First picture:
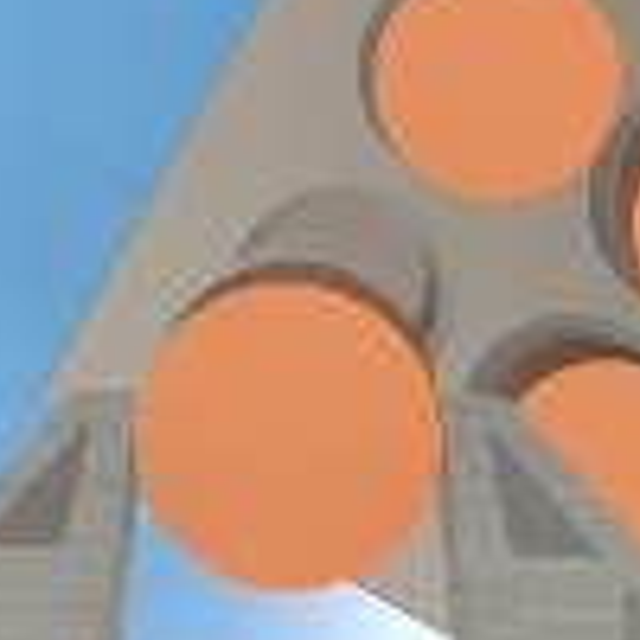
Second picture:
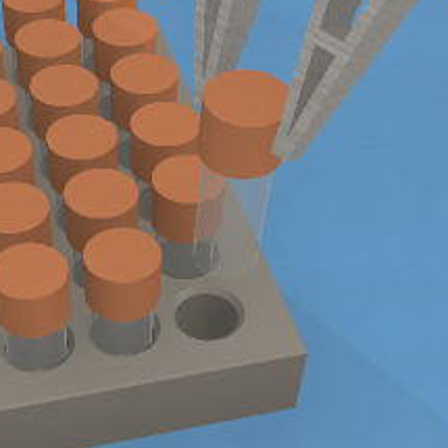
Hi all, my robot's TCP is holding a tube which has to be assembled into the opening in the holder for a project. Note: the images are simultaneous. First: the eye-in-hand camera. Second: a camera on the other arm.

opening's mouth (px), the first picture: (343, 298)
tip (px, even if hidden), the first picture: (305, 336)
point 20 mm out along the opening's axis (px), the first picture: (347, 325)
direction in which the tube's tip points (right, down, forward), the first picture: [0.06, -0.02, 1.00]
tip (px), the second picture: (224, 257)
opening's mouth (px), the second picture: (206, 312)
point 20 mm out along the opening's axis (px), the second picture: (212, 260)
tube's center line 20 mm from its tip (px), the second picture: (233, 198)
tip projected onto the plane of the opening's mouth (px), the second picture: (217, 318)
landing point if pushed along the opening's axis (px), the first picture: (303, 304)
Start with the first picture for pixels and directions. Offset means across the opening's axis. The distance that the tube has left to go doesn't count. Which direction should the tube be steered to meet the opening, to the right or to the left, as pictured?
It should be steered to the right.
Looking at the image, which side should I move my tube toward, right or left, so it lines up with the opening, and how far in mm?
Right, 3.8 mm
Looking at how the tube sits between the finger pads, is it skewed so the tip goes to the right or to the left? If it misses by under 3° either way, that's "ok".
ok
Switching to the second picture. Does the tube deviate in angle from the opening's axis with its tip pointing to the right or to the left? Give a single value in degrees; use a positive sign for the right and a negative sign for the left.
-1.5
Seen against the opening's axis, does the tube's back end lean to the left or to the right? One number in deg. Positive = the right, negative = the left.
1.5
